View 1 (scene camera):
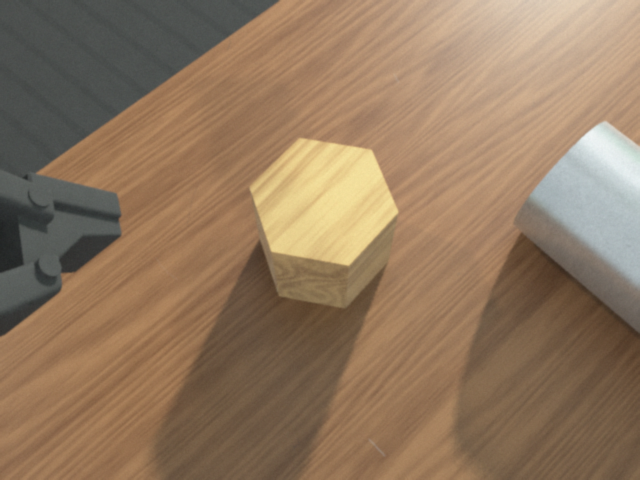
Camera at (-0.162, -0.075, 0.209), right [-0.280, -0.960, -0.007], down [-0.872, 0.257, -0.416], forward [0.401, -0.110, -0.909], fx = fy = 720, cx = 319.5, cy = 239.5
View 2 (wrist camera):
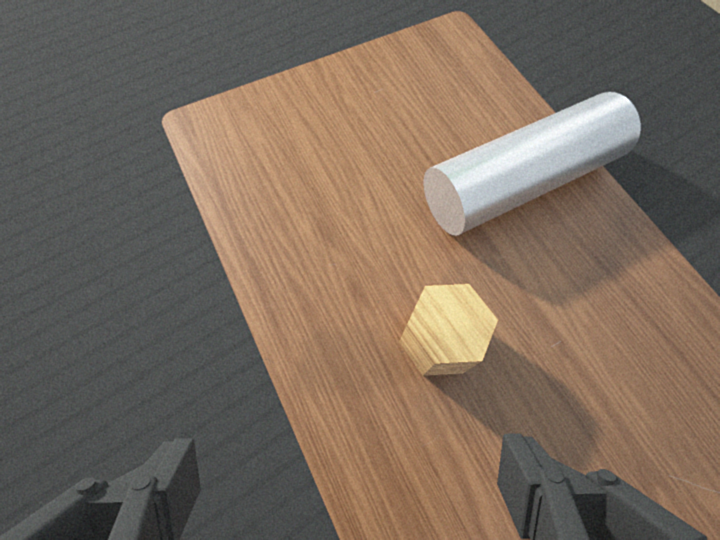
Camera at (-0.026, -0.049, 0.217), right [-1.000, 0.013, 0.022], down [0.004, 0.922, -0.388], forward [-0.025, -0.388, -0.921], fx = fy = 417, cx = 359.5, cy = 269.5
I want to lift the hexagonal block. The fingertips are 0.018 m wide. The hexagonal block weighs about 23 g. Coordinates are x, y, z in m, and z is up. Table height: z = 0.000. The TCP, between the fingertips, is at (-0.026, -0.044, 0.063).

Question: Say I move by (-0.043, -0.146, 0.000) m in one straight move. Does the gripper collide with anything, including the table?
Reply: No

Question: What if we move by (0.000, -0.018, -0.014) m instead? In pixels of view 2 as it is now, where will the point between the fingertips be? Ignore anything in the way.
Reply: (349, 407)

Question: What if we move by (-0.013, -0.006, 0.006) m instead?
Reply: (390, 440)

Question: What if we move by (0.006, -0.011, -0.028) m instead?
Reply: (335, 431)

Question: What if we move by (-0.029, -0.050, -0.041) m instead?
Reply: (410, 341)

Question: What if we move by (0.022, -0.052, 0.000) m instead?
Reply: (293, 312)

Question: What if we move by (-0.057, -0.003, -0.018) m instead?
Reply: (498, 449)
